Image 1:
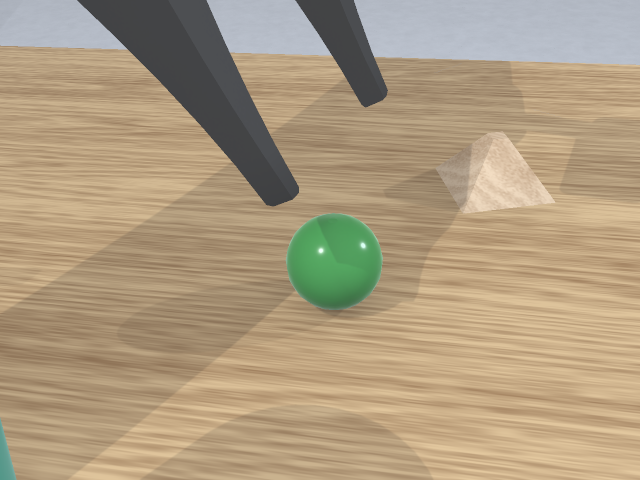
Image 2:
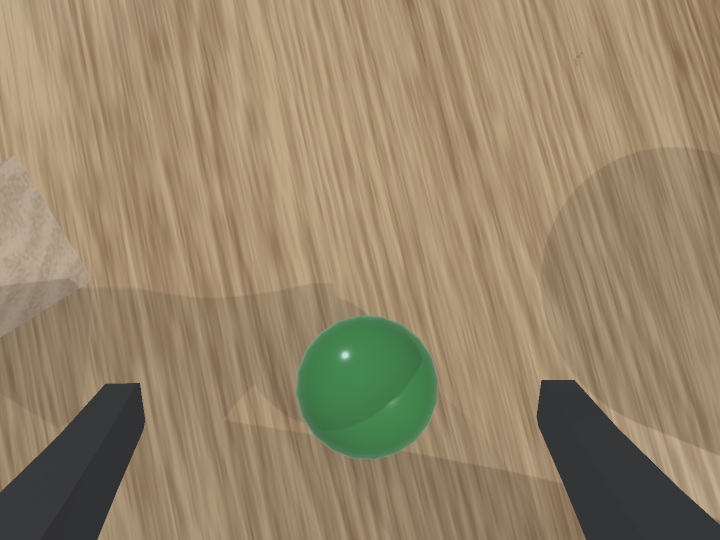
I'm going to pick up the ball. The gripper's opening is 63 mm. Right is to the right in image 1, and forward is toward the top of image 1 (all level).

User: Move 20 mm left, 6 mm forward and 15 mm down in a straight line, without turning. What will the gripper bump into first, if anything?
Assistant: Nothing
